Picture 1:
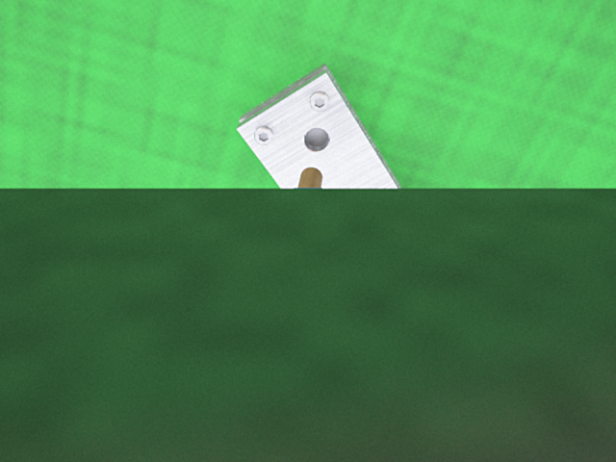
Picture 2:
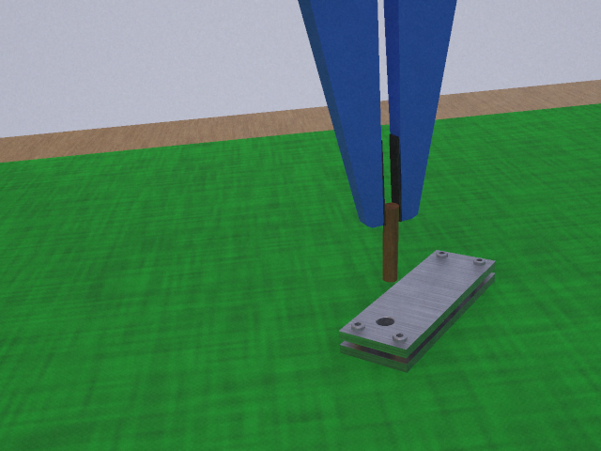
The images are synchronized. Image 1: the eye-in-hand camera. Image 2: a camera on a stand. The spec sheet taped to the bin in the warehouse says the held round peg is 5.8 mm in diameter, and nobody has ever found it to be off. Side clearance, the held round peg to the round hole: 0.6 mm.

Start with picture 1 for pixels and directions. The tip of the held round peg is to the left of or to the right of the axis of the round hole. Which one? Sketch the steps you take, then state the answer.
Leading end at (311, 177), round hole at (316, 140)
Gap along the axis ≈ 18.9 mm
Pushed straight in, it lands at (311, 146)
Its miss has a component of 5.5 px to the left
Scale that way ≈ 3.5 px/mm
Offset = 5.5 / 3.5 = 1.6 mm
Answer: Left

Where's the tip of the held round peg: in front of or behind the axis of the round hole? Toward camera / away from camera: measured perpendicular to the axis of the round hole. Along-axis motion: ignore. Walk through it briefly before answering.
Picture 1: leading end at (311, 177), round hole at (316, 140)
Picture 2: leading end at (390, 278), round hole at (385, 321)
Let g be the gap along the axis, d the offset away from picture 1's camera, and s the offset to the right in picture 1
s ≈ -1.6 mm
In picture 1 it looks 9.3 mm out along the axis: 0.4 g + 0.92 d + 0.01 s = 9.3
In picture 2 it looks 16.3 mm out along the axis: 0.87 g + 0.23 d + 0.43 s = 16.3
Solving: g = 19.0 mm, d = 1.8 mm
Answer: Behind
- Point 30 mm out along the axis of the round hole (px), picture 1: (318, 191)
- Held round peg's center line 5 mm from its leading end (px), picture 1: (309, 186)
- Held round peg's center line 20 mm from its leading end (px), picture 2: (390, 232)
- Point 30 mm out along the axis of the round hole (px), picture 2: (382, 252)
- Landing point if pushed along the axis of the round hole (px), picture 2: (391, 321)
